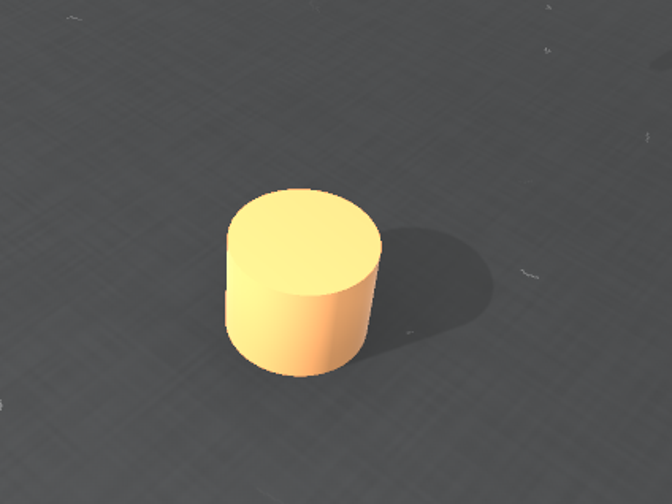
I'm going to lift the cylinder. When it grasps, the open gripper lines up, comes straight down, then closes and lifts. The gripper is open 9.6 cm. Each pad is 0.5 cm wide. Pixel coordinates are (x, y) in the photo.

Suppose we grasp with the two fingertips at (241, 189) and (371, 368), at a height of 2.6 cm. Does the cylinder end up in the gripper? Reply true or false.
true
